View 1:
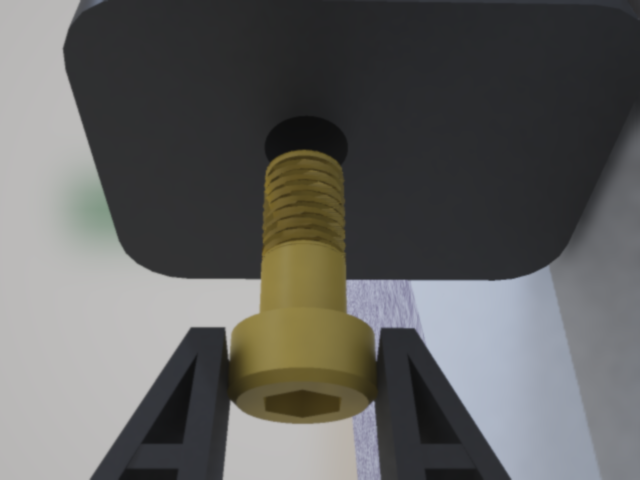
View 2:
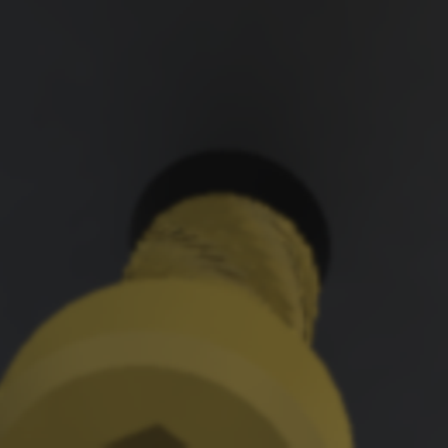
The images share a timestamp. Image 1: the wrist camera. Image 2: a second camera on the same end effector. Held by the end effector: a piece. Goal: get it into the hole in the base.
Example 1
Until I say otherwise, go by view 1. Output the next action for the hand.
Swing the piece's rear end 8.9° toward the viewer, pivoting on its tip. Then push it straight in.
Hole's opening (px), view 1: (306, 149)
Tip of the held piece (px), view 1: (304, 173)
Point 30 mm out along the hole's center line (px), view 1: (305, 306)
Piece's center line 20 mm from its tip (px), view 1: (303, 291)
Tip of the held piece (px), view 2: (223, 284)
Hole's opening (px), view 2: (229, 244)
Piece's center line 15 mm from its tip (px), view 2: (196, 373)
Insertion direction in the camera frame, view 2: [0.11, -0.20, 0.97]
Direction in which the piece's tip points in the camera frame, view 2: [0.09, -0.04, 0.99]
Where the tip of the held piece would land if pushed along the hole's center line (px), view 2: (233, 244)
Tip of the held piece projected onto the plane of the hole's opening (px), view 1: (304, 149)
